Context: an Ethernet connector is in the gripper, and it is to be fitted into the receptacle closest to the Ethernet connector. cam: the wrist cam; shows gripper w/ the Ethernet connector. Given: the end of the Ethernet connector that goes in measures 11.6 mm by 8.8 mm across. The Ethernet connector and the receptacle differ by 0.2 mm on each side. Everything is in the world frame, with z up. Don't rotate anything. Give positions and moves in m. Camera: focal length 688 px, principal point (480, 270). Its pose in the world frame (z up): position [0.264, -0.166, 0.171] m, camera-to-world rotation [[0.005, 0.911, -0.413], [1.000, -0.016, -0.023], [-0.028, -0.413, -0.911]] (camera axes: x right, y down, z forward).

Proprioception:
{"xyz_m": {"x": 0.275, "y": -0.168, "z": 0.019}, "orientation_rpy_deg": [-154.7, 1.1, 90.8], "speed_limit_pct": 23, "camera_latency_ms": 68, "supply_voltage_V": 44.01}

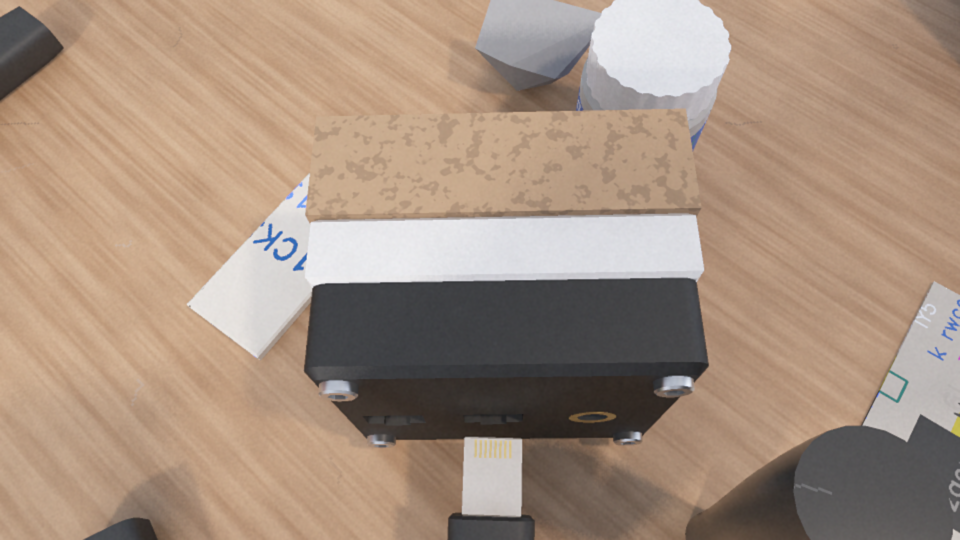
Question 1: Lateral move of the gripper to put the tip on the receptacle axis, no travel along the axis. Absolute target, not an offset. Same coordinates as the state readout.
{"x": 0.275, "y": -0.168, "z": 0.022}
